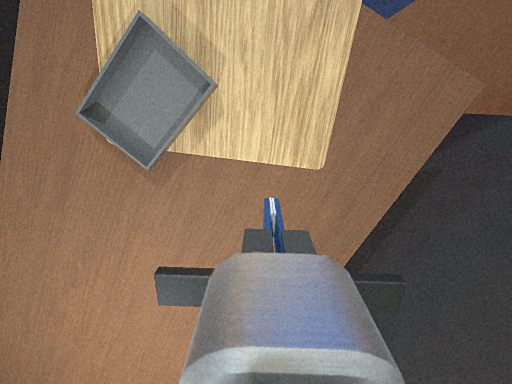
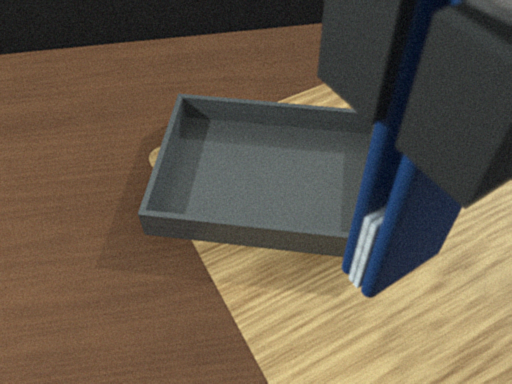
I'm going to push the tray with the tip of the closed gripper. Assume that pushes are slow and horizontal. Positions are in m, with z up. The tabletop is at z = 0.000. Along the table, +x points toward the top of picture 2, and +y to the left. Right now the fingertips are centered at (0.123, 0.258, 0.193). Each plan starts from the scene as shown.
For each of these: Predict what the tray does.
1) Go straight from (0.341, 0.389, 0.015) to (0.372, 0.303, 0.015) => It slides, and turns clockwise by about 30° (seen from above).
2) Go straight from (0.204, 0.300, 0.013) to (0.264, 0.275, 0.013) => It slides, and turns counterclockwise by about 15° (seen from above).
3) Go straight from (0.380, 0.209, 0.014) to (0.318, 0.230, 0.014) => It slides, and turns clockwise by about 20° (seen from above).
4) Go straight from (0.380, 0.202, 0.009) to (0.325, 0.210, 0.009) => It slides, and turns clockwise by about 15° (seen from above).
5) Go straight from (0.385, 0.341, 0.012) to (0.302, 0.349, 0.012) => It slides, and turns counterclockwise by about 35° (seen from above).
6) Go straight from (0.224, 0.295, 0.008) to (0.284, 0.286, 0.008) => It slides along with almost no turn.
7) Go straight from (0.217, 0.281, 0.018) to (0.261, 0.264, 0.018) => It slides, and turns counterclockwise by about 15° (seen from above).
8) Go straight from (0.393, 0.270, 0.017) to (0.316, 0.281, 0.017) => It slides along with almost no turn.
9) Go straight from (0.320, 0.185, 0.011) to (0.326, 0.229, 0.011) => It slides, and turns counterclockwise by about 10° (seen from above).
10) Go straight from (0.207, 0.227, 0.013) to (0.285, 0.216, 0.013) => It slides, and turns counterclockwise by about 25° (seen from above).
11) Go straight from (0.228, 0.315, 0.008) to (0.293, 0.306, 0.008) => It slides, and turns clockwise by about 15° (seen from above).
